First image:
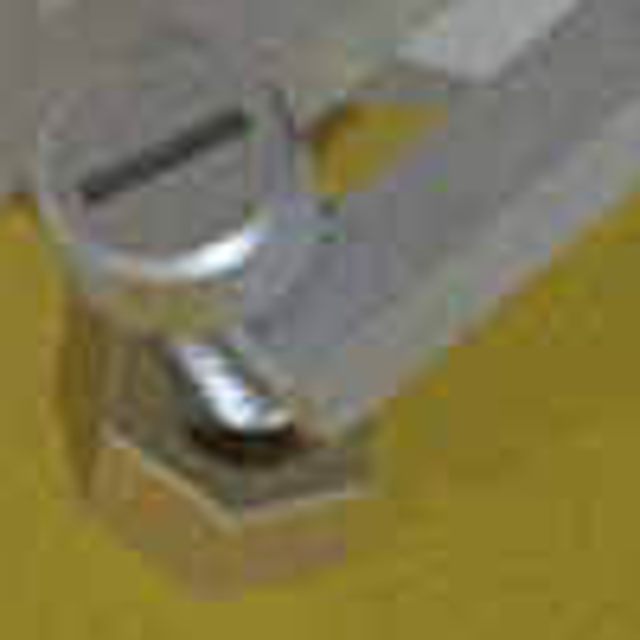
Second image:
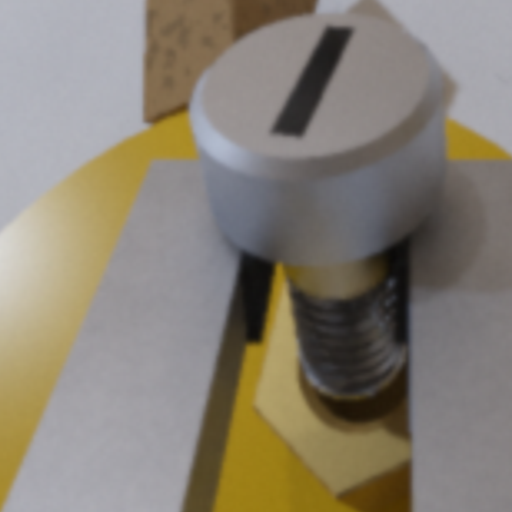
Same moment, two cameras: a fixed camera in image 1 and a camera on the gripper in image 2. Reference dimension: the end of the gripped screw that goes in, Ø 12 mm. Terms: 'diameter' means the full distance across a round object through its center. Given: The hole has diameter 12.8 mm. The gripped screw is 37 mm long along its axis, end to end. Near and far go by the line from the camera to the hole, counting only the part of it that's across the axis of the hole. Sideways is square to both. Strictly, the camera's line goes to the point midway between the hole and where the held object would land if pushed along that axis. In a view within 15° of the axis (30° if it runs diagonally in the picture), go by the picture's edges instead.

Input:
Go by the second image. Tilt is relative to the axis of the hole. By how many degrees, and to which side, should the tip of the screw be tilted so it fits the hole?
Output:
7° to the right

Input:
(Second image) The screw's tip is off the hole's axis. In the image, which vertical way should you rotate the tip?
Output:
Up

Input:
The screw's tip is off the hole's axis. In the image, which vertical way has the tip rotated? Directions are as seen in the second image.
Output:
Down

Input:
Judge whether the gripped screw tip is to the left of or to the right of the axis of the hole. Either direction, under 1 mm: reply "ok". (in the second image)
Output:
ok

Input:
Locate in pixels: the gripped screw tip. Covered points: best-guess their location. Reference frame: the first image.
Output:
[251, 373]

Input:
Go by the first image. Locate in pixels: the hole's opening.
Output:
[242, 399]

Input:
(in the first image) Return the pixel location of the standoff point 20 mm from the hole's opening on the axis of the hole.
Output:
[284, 267]

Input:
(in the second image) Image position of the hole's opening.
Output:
[361, 355]

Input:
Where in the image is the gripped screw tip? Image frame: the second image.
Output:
[353, 349]

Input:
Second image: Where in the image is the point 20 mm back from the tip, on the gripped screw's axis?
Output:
[335, 215]

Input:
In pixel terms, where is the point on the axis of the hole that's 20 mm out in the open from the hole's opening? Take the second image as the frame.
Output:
[310, 299]

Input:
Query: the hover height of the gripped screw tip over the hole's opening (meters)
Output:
0.0038

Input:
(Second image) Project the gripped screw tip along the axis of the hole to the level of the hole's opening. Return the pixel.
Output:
[362, 358]

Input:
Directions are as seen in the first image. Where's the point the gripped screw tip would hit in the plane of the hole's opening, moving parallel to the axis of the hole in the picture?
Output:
[244, 397]

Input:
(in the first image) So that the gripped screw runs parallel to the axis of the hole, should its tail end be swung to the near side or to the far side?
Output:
far side

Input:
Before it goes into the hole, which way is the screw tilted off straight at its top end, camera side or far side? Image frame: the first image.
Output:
Camera side

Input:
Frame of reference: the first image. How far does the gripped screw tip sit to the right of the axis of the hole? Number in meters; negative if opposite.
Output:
0.0001
